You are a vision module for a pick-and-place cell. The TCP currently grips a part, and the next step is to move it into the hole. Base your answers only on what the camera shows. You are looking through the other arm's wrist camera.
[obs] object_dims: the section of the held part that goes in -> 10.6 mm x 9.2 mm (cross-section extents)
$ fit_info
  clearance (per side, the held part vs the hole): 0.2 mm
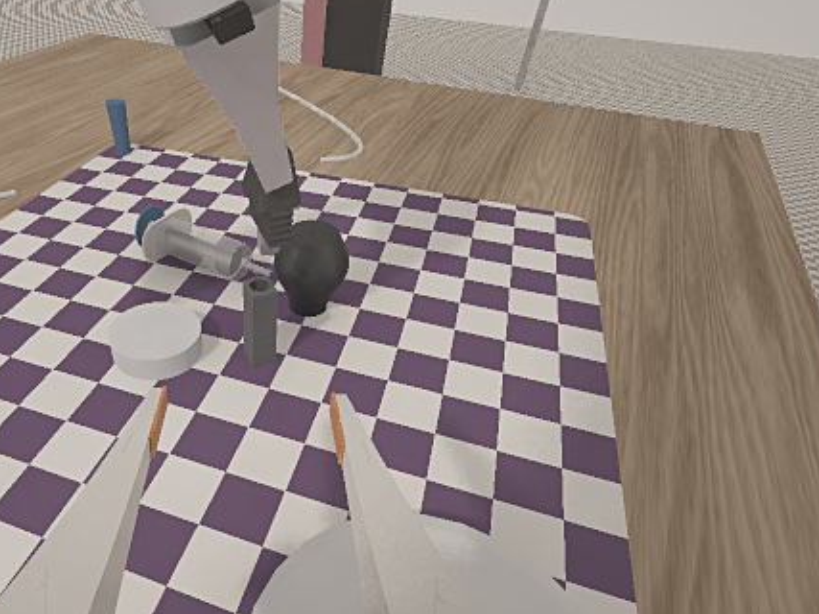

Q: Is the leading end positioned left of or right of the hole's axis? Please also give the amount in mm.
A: 3.5 mm right
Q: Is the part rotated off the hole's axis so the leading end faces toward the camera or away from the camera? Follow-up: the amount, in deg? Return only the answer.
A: 8 degrees away
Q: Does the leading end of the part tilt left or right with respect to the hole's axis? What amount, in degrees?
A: 1 degree left
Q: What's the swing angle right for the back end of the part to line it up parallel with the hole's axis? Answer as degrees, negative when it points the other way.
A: -1
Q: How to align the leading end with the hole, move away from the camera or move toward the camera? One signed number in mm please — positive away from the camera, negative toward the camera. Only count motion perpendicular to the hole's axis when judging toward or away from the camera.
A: -7.0
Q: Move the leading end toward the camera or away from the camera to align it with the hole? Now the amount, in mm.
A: 7.0 mm toward
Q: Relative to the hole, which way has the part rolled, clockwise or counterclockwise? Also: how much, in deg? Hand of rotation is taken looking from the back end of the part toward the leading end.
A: Unclear from this view: somewhere between 23 degrees clockwise and 12 degrees counterclockwise. A closer look or another angle would help.
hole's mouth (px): (260, 285)
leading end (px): (268, 249)
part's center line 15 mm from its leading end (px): (269, 221)
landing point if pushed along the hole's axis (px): (267, 276)
